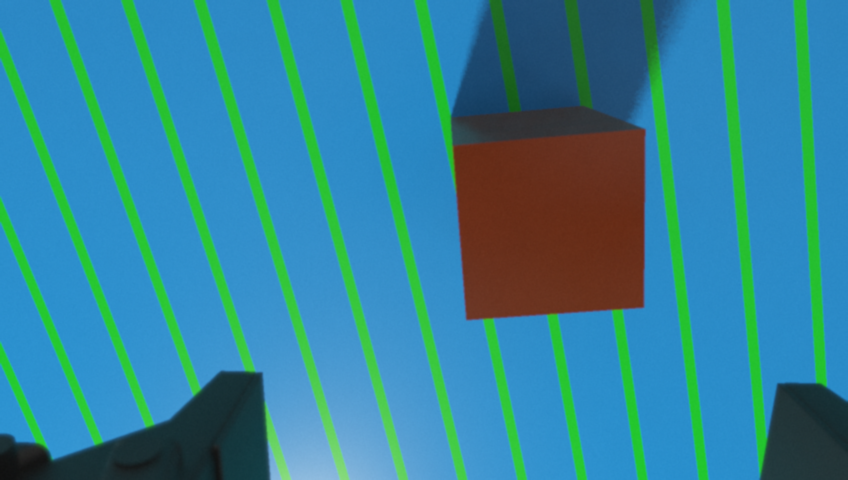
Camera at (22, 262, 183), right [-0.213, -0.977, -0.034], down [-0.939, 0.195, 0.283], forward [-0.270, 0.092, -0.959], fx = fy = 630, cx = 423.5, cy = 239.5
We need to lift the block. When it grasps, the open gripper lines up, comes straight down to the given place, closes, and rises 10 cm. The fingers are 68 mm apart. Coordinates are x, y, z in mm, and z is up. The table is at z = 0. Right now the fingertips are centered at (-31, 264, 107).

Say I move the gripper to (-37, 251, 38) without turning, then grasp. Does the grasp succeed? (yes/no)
yes

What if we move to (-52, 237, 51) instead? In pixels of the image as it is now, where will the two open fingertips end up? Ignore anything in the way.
(473, 357) and (772, 363)

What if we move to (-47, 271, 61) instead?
(313, 384) and (628, 391)

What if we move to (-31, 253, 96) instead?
(357, 389) and (803, 398)
